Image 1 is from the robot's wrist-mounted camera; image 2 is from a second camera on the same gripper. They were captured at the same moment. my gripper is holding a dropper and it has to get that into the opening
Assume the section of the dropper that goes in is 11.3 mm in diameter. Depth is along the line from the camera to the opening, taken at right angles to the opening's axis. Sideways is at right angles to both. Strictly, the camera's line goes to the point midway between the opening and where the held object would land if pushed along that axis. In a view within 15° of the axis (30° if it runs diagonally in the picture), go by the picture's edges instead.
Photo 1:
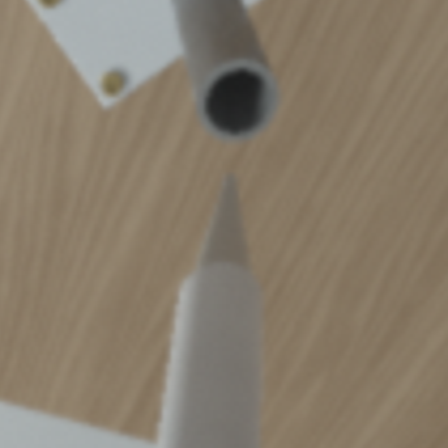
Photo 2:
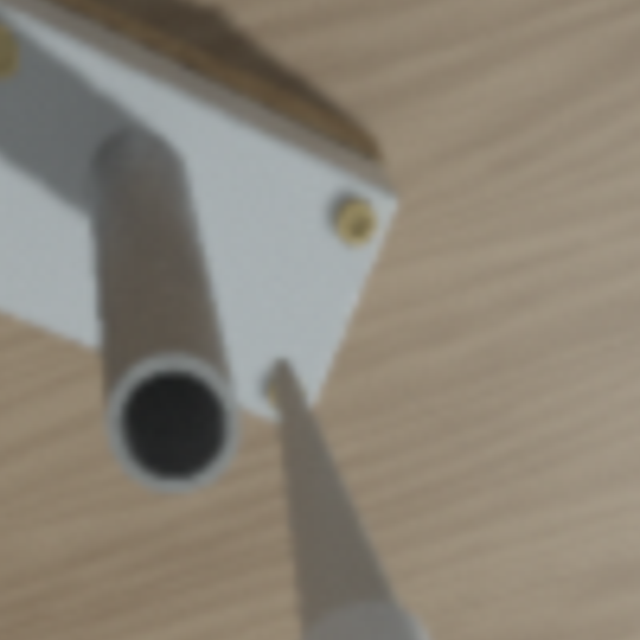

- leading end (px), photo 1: [230, 178]
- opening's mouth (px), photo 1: [237, 102]
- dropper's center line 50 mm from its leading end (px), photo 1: [220, 297]
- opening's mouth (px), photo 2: [174, 426]
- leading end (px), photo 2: [281, 367]
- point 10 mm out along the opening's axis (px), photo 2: [179, 465]
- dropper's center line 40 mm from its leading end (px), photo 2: [342, 589]
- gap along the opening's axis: 2.4 mm
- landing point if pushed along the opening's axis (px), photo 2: [279, 358]
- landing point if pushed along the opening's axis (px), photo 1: [228, 172]

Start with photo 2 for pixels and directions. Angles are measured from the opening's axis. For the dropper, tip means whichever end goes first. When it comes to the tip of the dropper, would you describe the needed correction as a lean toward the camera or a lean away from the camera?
Away

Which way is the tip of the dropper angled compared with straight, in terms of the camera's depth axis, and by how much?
Toward the camera, 8.9°

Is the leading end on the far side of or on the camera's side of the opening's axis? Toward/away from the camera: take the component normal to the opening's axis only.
camera's side

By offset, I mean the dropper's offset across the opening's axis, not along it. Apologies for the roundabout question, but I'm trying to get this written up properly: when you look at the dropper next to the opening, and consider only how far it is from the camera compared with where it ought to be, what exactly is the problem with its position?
It's too close to the camera

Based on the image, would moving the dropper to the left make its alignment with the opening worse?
No

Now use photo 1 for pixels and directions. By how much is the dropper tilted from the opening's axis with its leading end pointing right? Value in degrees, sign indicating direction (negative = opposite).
7.2

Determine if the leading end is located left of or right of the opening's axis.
left

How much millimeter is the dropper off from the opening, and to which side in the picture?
5.6 mm to the left
